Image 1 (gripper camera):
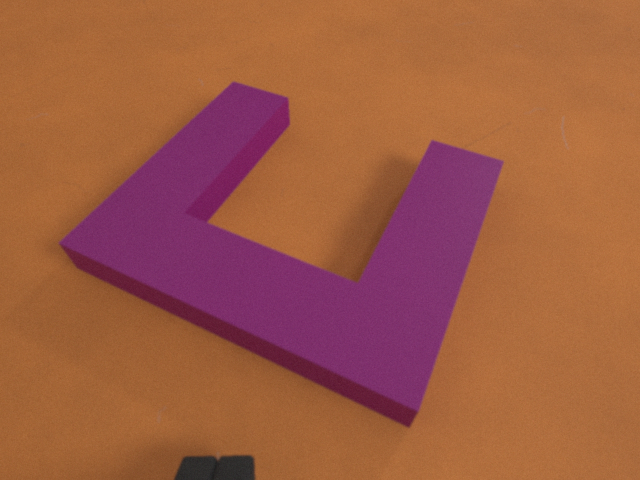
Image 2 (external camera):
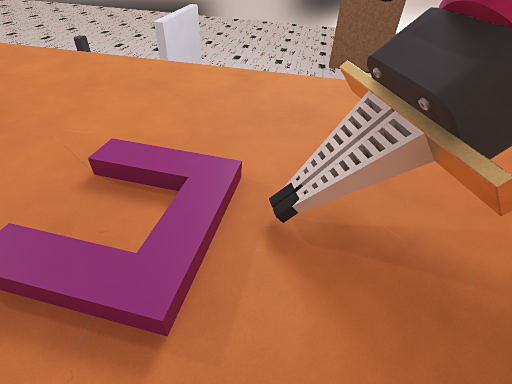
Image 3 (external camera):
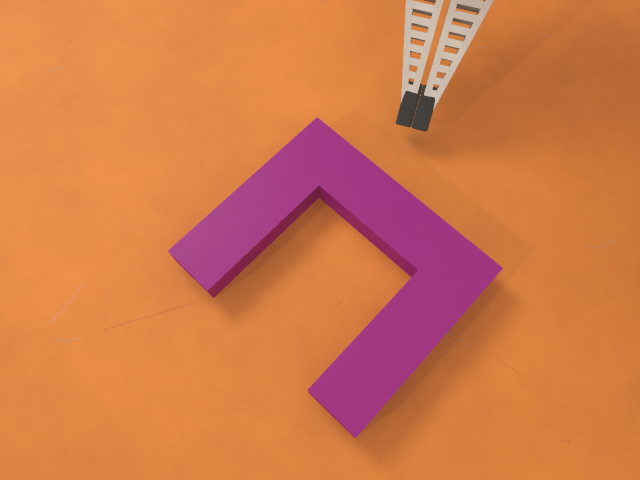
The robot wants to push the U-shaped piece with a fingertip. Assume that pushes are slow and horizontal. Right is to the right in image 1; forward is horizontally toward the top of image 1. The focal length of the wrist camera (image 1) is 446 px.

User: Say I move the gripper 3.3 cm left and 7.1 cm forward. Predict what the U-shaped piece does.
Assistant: It slides, and turns clockwise by about 20° (seen from above).

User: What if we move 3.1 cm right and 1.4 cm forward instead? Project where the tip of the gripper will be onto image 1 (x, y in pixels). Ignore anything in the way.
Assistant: [365, 401]

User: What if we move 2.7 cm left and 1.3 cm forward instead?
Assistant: [106, 404]

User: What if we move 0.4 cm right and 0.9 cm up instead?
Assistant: [230, 460]

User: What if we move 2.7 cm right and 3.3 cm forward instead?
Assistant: [346, 327]
